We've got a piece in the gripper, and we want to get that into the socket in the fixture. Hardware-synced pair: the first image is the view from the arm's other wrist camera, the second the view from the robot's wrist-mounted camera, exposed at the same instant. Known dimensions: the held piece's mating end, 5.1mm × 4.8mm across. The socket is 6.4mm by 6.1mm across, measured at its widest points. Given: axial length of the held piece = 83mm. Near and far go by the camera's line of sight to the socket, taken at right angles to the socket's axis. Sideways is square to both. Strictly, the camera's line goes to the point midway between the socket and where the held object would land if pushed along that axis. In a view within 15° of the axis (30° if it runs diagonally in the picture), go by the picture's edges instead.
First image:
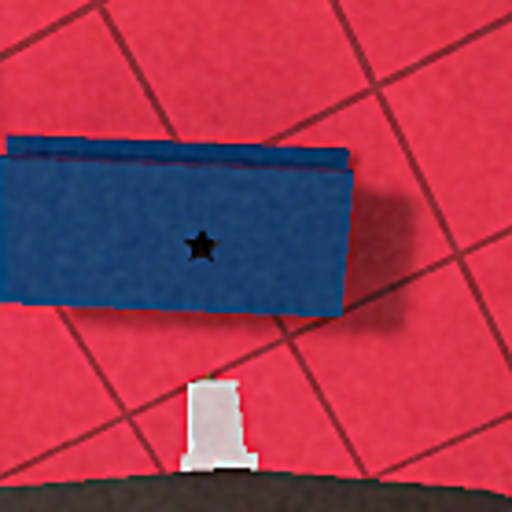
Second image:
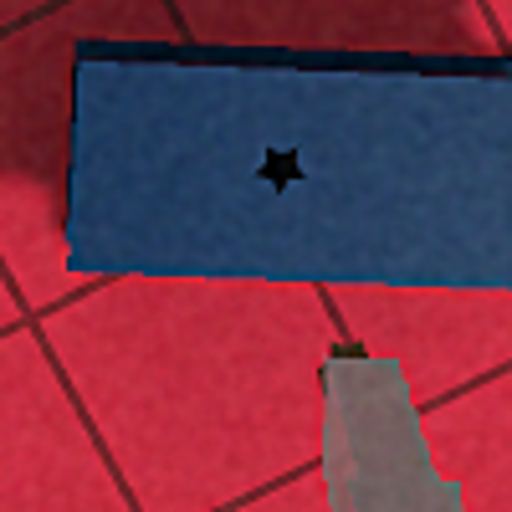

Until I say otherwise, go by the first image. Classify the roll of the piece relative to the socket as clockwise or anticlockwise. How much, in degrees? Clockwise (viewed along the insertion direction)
Unclear from this view: probably between 8° clockwise and 22° anticlockwise. I'd look again from closer, or from another side.
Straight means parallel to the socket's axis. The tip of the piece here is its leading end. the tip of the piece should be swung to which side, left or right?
right
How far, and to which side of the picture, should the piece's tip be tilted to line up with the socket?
3° to the right
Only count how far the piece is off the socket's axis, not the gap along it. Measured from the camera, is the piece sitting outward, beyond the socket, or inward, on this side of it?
Inward
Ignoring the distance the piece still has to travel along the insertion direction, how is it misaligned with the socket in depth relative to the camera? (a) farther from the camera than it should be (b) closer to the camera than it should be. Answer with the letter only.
b
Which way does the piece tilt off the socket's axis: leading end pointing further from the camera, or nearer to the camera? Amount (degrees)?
4° further
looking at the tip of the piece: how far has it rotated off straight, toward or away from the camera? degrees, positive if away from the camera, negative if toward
+4°
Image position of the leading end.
x=209, y=387
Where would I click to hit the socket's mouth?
x=202, y=246
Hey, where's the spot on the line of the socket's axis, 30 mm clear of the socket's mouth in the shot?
x=198, y=317
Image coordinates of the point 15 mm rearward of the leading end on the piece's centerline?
x=213, y=432
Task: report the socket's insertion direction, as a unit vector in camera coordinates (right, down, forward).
[0.00, -0.50, 0.87]
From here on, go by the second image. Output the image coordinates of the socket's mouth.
x=280, y=168
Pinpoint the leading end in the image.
x=345, y=360
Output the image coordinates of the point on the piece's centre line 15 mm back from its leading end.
x=365, y=434
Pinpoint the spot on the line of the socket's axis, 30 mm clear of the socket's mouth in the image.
x=319, y=241
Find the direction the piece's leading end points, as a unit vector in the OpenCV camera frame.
[0.05, -0.22, 0.97]
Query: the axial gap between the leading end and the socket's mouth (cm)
5.94
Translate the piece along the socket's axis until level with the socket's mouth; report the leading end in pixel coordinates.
x=263, y=188
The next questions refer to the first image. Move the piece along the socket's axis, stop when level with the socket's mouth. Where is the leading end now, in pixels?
x=214, y=232
